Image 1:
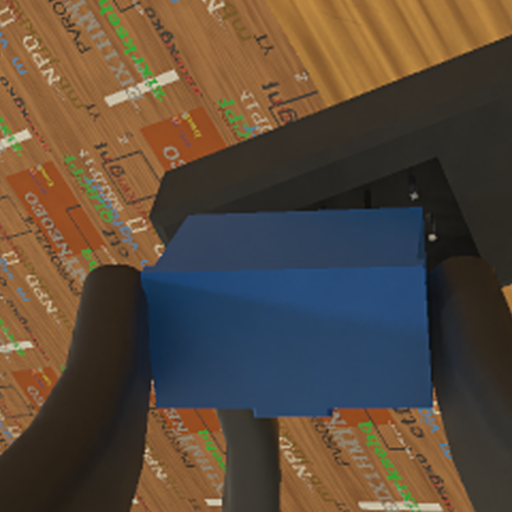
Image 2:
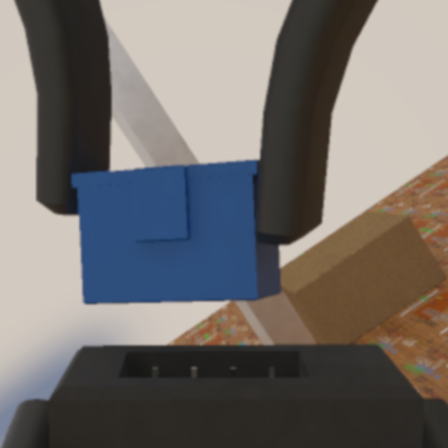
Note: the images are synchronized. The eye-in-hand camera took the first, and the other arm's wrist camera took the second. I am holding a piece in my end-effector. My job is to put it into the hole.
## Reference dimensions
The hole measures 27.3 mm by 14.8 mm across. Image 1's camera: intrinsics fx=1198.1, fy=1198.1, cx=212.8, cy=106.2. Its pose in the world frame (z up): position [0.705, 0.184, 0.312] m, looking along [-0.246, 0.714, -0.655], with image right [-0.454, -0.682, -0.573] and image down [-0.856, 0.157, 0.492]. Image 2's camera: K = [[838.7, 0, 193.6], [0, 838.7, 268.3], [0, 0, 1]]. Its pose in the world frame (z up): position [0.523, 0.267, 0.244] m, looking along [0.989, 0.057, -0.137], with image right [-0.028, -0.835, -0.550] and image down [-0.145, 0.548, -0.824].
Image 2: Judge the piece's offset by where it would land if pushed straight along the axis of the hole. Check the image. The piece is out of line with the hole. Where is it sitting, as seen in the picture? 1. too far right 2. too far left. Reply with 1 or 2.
2

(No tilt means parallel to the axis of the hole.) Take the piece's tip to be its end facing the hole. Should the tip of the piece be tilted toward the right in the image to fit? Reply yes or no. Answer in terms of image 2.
no

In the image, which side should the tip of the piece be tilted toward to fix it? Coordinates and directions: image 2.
Left

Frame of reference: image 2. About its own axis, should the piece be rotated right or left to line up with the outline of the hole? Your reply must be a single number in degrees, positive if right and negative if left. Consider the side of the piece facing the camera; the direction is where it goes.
18.2

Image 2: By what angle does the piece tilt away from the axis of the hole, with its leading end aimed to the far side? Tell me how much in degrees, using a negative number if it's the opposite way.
-8.0

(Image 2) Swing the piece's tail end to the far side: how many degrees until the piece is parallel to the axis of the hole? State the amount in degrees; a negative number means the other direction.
-8.0

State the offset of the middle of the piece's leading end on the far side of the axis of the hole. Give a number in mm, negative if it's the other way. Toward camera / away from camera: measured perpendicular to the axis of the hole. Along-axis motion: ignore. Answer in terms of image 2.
3.6

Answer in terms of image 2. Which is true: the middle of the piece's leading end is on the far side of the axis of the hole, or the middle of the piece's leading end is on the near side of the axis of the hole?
far side

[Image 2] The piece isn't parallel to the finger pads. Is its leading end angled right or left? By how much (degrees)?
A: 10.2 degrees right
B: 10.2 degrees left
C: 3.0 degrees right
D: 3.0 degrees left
A

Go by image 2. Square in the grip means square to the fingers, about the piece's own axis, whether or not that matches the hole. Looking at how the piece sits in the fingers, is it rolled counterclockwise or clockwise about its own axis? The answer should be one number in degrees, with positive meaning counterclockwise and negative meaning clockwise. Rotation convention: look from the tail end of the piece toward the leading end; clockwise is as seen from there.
4.1
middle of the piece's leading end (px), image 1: (308, 269)
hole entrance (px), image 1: (355, 247)
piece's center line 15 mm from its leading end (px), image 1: (291, 321)
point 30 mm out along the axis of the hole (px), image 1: (357, 381)
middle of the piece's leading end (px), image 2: (184, 299)
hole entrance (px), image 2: (213, 363)
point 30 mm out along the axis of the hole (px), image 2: (212, 162)
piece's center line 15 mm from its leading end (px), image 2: (179, 201)
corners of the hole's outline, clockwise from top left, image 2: (127, 351), (298, 350), (310, 377), (117, 378)
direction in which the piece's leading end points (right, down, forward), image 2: [0.04, 1.00, 0.02]
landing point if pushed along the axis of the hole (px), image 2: (184, 357)
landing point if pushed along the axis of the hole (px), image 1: (310, 235)

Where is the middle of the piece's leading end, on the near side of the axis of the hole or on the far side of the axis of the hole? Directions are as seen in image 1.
near side

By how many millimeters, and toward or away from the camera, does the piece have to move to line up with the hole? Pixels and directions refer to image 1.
1.4 mm away from the camera.

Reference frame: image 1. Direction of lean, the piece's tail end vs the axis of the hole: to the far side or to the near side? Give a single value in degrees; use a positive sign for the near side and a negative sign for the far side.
6.3

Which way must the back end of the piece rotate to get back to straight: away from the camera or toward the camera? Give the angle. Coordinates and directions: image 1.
Away from the camera, 6.3°
